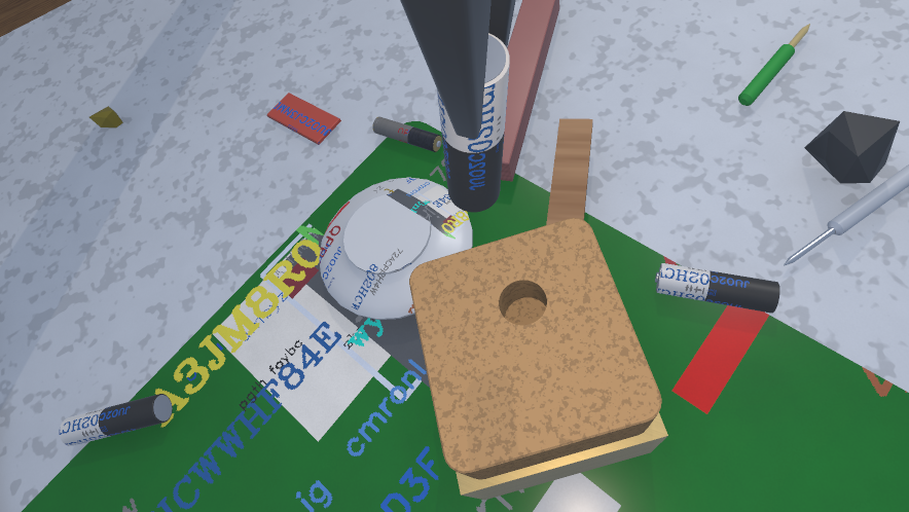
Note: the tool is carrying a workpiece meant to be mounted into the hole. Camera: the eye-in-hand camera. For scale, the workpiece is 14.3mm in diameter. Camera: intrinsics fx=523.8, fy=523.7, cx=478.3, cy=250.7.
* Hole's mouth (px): (522, 302)
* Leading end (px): (474, 189)
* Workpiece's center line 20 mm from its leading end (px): (473, 148)
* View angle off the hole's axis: 22°
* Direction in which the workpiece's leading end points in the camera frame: [0.00, 0.39, 0.92]
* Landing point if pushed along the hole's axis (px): (497, 261)
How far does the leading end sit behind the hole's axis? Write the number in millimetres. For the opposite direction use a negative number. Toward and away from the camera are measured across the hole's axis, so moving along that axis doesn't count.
+17.4
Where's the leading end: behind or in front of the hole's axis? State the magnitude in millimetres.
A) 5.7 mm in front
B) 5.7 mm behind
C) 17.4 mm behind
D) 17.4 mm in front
C
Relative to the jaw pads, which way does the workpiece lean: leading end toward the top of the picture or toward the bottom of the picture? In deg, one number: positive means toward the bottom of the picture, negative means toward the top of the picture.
0
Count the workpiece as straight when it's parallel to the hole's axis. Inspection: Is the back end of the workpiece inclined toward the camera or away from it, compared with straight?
The back end is inclined 7° toward the camera.
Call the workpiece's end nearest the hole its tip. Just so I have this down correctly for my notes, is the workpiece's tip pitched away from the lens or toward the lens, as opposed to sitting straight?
Away
